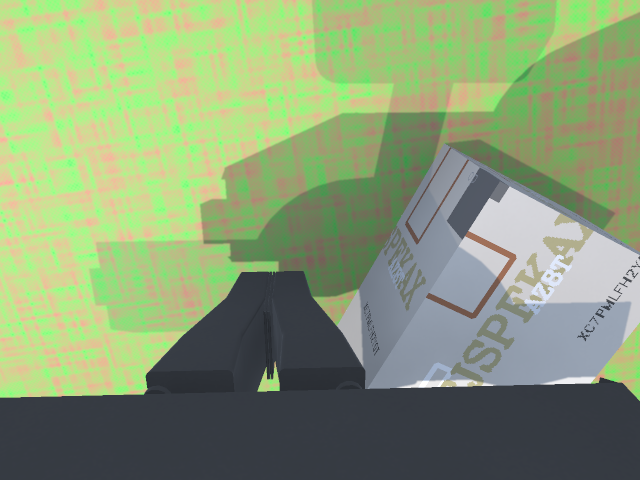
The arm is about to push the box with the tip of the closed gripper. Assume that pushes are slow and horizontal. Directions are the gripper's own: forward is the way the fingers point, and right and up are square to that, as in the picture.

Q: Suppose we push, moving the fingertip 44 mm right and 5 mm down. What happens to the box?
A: It slides, and turns counterclockwise by about 30° (seen from above).

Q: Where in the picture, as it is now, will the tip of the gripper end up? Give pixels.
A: (425, 314)

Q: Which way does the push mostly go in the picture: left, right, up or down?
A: right

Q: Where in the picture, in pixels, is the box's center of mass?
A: (470, 313)

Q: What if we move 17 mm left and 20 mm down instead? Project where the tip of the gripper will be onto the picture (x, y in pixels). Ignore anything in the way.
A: (220, 362)

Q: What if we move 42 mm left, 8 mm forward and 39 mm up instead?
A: (114, 165)

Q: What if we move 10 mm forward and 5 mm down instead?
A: (276, 303)

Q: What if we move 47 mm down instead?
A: (279, 433)
